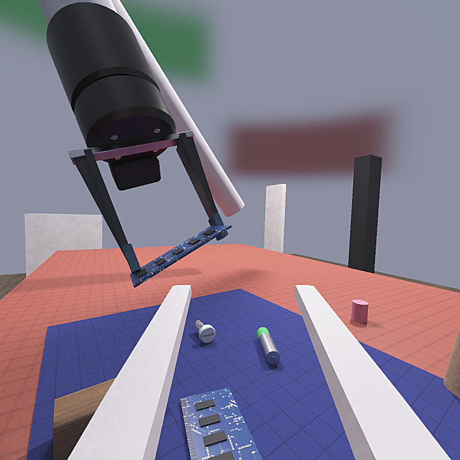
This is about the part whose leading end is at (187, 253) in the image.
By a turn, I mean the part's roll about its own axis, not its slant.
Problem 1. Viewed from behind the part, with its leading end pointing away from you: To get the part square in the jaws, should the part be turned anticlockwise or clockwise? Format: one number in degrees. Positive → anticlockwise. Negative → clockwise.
+10
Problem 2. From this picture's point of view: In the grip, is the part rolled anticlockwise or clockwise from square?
anticlockwise
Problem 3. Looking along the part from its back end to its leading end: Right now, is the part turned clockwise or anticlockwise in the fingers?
clockwise
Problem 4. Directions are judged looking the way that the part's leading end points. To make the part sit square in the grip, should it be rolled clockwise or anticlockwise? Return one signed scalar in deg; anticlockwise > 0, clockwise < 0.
+10
